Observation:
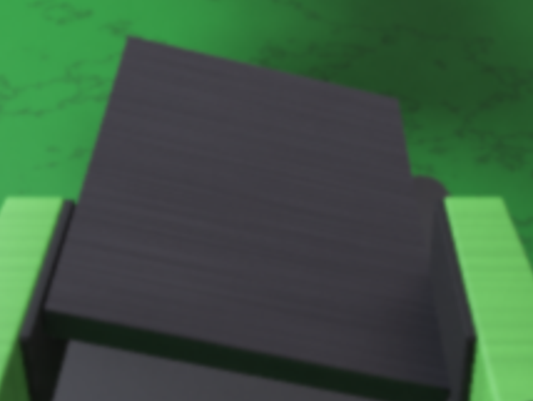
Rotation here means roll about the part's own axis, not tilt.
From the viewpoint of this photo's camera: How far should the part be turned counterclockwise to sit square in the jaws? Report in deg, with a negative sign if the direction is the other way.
15

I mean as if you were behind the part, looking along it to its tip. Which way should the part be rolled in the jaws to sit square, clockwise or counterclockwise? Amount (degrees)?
15° counterclockwise

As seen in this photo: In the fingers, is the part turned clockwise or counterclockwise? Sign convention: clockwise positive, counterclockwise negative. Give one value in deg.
15

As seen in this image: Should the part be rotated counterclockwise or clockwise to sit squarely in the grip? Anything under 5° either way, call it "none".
counterclockwise
